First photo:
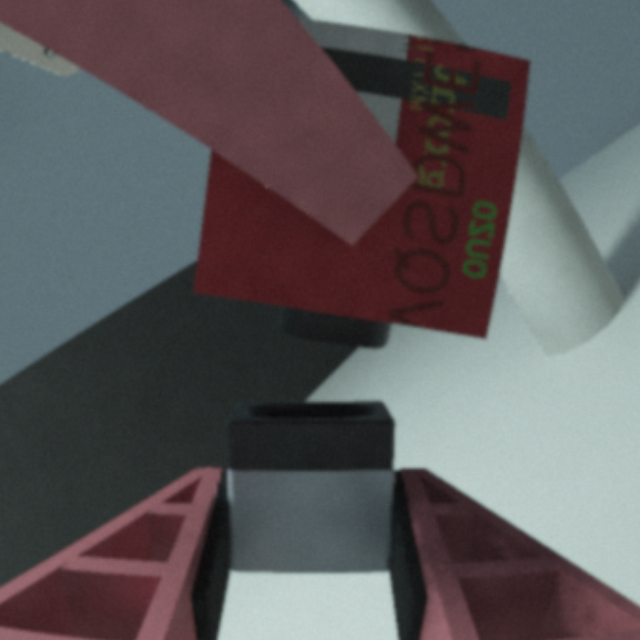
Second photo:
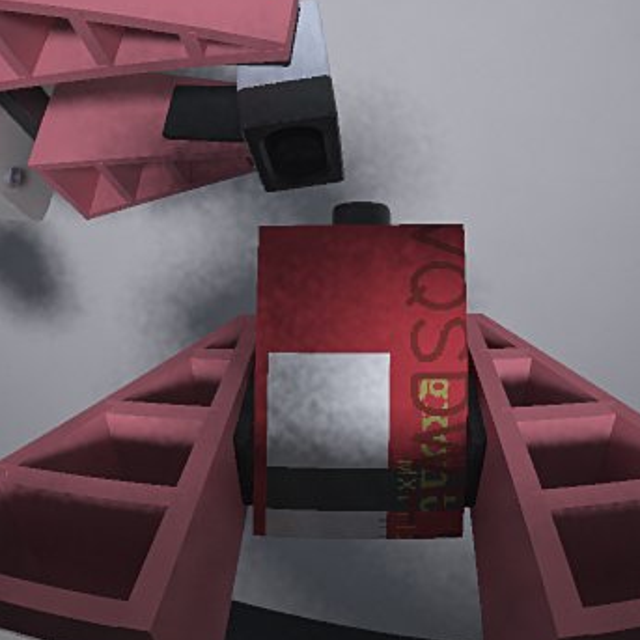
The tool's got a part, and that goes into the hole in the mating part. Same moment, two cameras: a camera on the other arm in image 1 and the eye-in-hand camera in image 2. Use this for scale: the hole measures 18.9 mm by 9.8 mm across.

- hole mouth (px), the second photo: [297, 157]
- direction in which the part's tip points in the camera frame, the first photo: [-0.13, 0.95, 0.27]
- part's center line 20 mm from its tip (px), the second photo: [361, 334]
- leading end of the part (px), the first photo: [333, 336]
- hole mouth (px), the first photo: [311, 410]
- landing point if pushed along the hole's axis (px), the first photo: [333, 398]
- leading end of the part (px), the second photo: [361, 214]
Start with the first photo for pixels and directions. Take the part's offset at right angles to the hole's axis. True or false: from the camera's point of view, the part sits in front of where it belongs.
False
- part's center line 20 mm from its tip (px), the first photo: [352, 217]
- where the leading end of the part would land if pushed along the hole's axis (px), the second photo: [352, 160]
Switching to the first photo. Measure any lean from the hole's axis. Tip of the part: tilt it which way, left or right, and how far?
10° to the right
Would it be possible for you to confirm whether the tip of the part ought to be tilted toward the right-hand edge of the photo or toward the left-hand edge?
It ought to be tilted toward the right-hand edge.
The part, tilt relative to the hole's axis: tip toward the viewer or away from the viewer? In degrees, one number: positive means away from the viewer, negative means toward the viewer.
8
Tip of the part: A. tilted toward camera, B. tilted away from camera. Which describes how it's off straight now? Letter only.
B
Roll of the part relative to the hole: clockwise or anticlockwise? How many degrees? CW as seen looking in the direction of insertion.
0°
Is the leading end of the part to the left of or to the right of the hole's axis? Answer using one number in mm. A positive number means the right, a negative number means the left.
3.6
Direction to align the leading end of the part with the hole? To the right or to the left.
left
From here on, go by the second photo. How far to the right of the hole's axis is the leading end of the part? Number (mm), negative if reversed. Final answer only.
9.2
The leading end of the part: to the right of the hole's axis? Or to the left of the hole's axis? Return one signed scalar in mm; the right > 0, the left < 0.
9.2
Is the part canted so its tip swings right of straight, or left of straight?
Right
